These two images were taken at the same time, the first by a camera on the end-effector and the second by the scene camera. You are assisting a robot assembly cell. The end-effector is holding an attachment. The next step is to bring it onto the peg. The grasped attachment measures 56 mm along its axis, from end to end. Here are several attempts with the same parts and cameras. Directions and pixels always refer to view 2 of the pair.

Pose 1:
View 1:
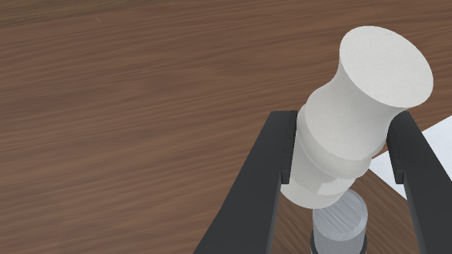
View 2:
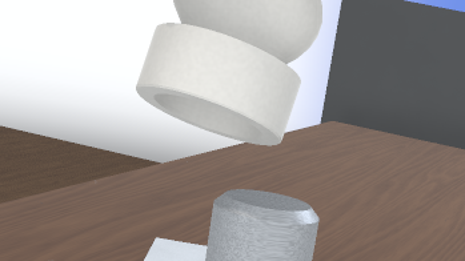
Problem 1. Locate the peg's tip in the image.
(268, 200)
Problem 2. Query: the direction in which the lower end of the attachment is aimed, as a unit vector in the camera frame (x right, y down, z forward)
[-0.31, 0.95, -0.02]

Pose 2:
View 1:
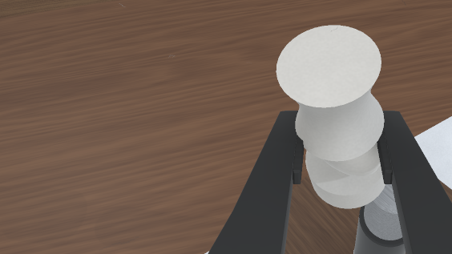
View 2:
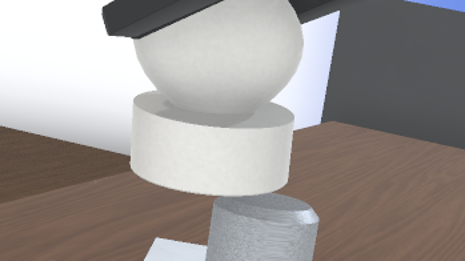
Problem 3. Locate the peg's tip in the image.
(268, 200)
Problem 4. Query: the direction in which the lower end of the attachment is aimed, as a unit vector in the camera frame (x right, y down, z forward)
[-0.13, 0.90, 0.42]

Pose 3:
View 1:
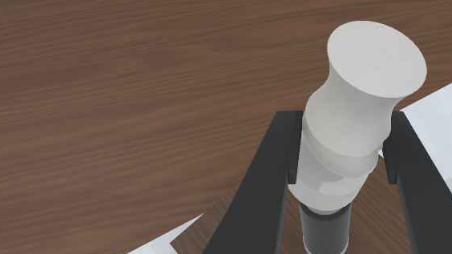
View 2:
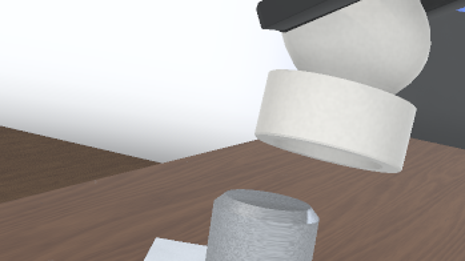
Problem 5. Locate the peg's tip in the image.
(268, 200)
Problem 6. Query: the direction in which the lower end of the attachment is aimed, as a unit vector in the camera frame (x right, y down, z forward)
[-0.23, 0.97, 0.08]

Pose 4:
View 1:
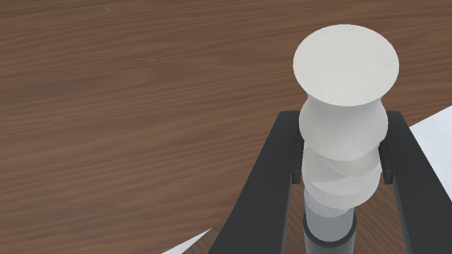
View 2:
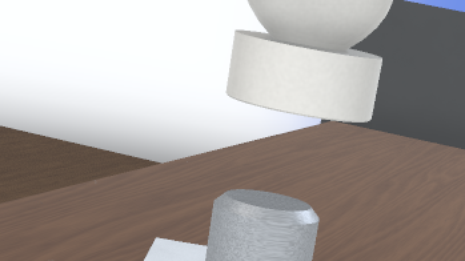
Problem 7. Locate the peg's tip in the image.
(268, 200)
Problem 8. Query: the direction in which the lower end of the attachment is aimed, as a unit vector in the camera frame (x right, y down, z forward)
[-0.18, 0.93, 0.32]

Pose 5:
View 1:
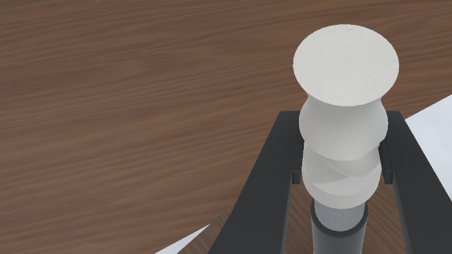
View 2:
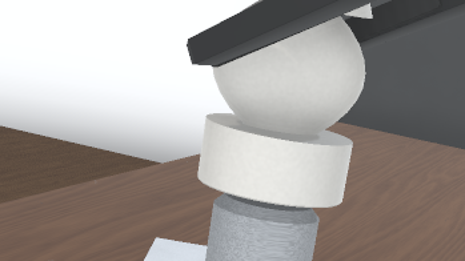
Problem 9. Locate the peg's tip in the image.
(268, 200)
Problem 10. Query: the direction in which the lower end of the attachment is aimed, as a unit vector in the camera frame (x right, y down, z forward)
[-0.18, 0.93, 0.32]

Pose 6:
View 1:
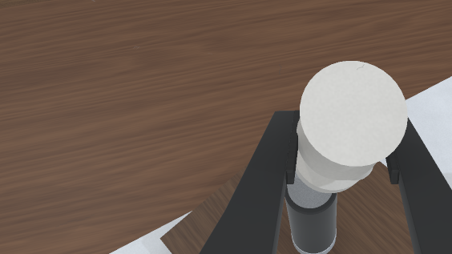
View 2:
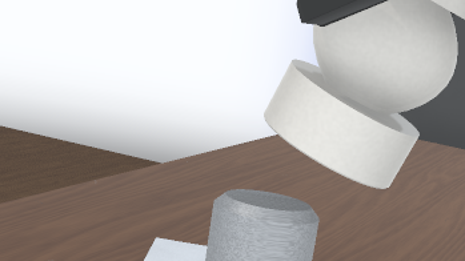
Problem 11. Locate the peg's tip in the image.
(268, 200)
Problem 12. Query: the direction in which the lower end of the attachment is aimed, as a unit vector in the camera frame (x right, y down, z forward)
[-0.49, 0.80, 0.34]
